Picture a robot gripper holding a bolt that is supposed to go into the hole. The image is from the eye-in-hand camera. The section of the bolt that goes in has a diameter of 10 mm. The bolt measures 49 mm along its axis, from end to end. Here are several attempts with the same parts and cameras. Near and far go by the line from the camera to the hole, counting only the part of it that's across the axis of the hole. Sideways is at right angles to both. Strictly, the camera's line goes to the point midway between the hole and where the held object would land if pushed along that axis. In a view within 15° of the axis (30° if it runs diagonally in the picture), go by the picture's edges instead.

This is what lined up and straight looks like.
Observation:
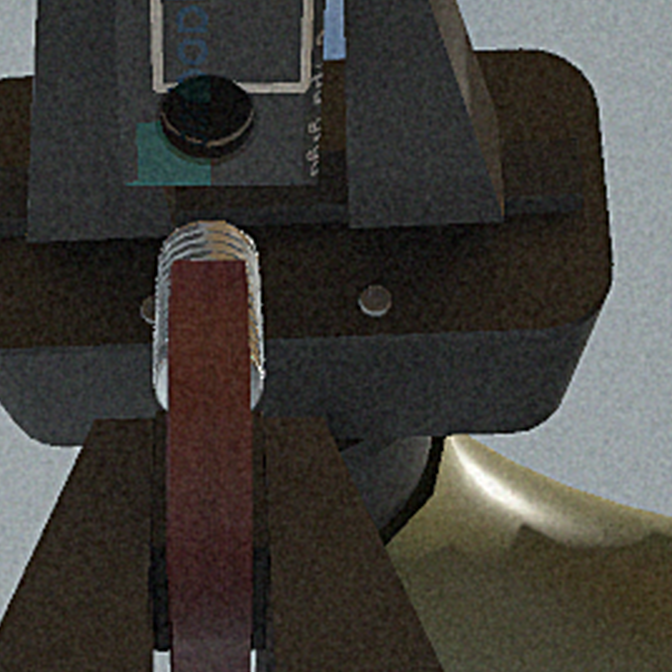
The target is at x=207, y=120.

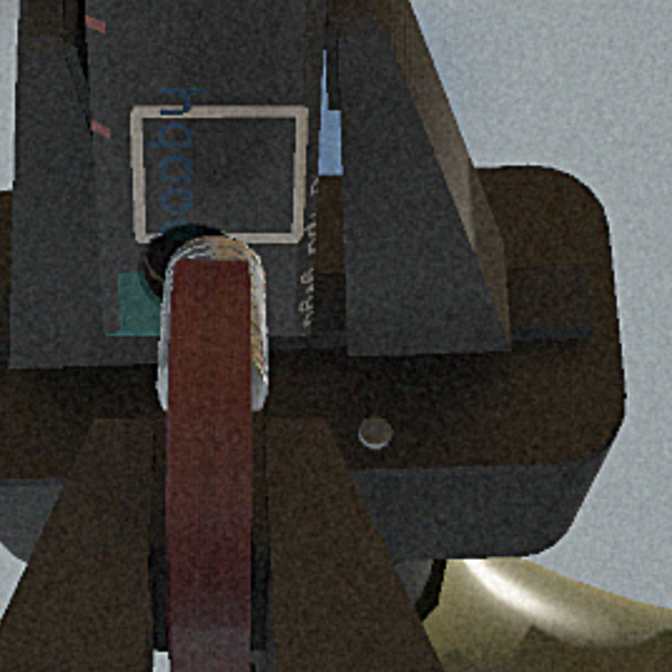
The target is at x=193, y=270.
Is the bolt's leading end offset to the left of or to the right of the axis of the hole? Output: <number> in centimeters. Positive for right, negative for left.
0.21
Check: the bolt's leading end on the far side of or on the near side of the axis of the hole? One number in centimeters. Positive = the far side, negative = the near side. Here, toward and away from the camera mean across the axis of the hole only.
-0.47
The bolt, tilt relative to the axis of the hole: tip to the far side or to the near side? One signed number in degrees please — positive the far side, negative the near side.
2
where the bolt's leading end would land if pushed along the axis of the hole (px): x=214, y=232

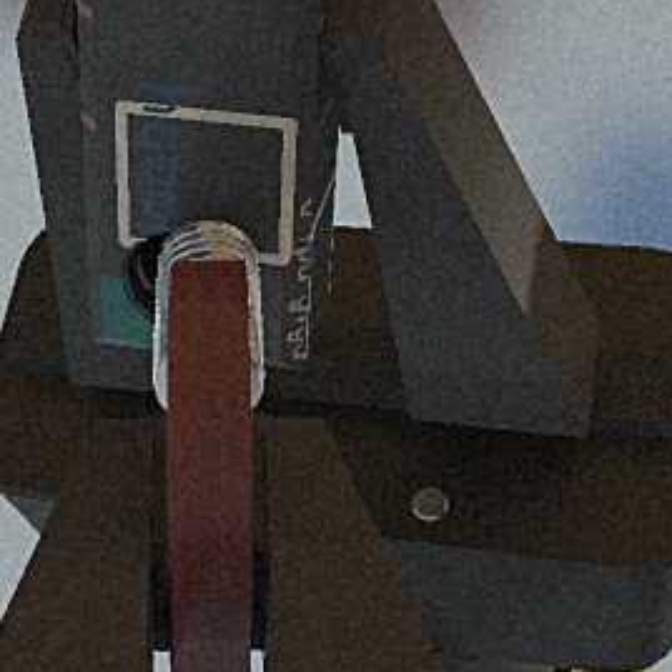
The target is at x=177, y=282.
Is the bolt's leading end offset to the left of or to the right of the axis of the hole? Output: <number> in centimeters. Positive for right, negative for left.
0.17
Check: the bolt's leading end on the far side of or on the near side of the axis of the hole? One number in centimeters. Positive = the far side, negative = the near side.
-0.49
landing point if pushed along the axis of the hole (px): x=211, y=253

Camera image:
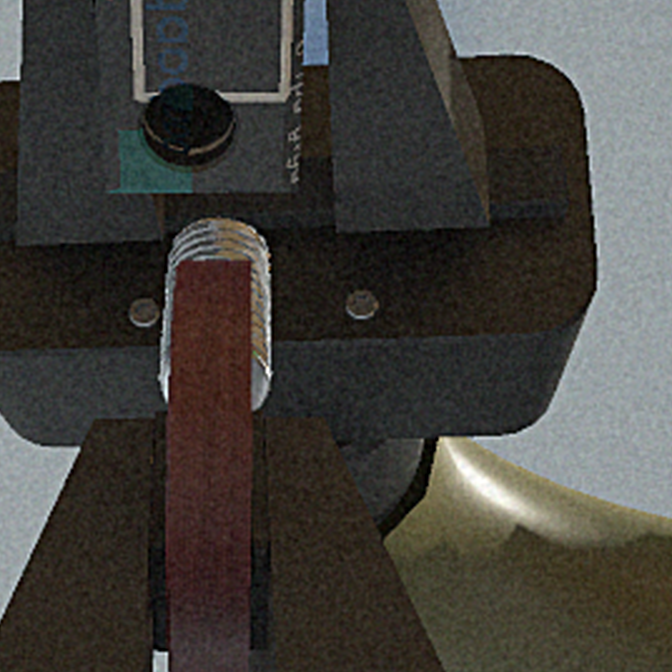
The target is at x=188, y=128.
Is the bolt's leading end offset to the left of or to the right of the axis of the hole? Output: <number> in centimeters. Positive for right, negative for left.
0.33
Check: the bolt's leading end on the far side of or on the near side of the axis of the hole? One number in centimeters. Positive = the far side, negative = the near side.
-0.22
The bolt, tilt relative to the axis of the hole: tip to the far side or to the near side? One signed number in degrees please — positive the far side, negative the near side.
-1
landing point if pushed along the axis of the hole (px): x=218, y=111

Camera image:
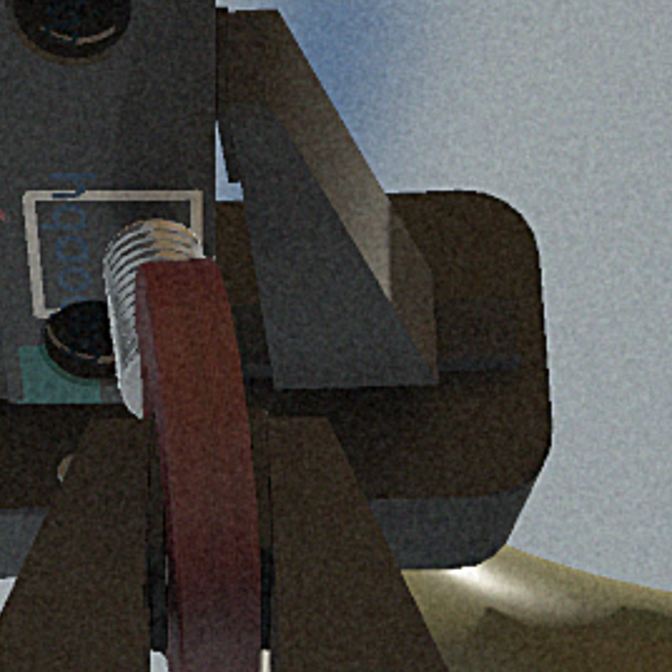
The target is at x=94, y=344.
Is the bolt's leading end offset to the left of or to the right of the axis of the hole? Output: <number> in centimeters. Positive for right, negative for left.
0.53
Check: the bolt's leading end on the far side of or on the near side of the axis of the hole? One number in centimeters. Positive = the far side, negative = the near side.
-1.37
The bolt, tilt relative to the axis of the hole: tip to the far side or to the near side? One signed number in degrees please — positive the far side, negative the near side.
1
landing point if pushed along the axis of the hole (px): x=153, y=240

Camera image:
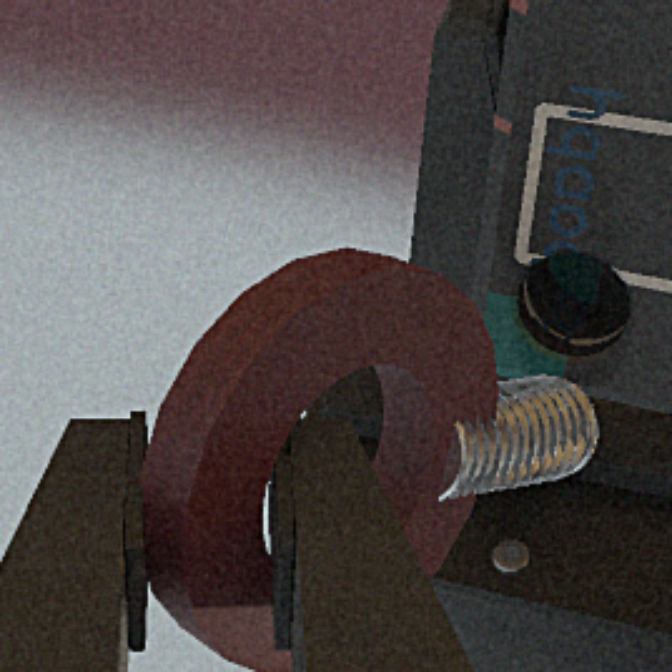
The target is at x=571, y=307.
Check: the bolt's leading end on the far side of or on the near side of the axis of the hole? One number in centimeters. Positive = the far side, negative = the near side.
1.00
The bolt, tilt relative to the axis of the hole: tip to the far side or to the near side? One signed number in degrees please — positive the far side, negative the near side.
5
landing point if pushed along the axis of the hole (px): x=565, y=408

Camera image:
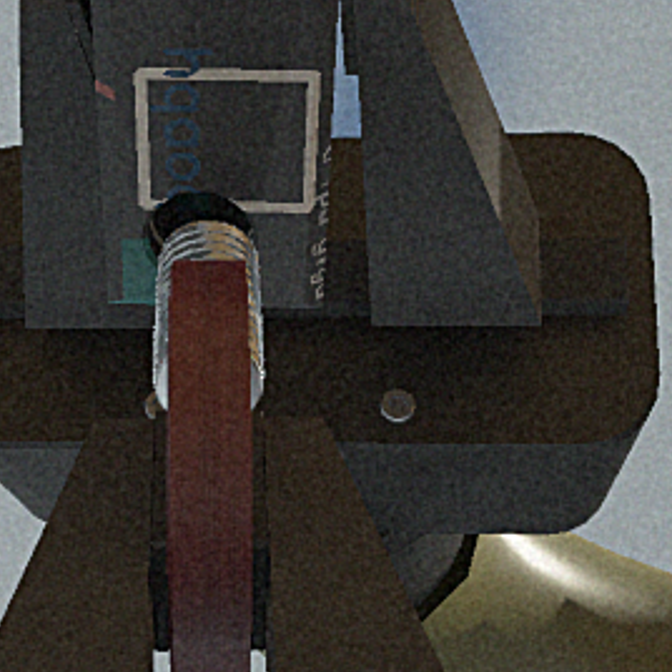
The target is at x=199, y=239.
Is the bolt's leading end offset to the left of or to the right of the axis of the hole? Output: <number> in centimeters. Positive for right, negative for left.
0.10
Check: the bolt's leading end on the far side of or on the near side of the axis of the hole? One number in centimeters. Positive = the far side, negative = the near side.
-0.12
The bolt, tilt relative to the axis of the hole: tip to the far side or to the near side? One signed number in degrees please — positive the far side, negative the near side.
0
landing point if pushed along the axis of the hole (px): x=210, y=230
